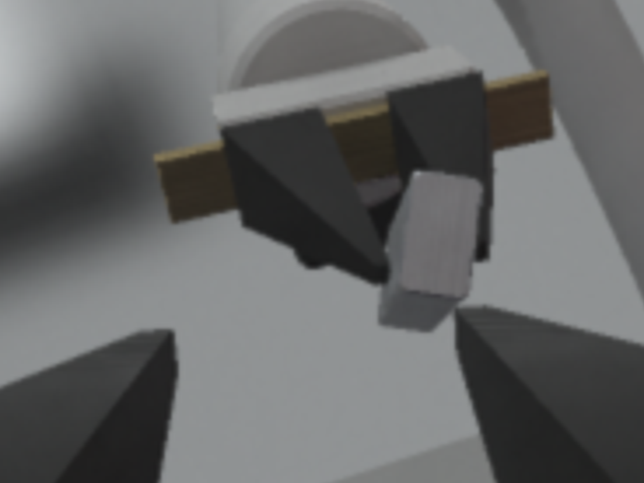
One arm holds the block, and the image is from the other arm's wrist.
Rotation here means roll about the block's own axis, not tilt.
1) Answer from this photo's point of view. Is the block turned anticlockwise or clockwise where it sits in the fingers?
clockwise
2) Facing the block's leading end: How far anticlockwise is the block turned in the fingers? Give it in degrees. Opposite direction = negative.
-22
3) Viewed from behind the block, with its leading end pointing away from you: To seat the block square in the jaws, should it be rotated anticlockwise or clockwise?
clockwise
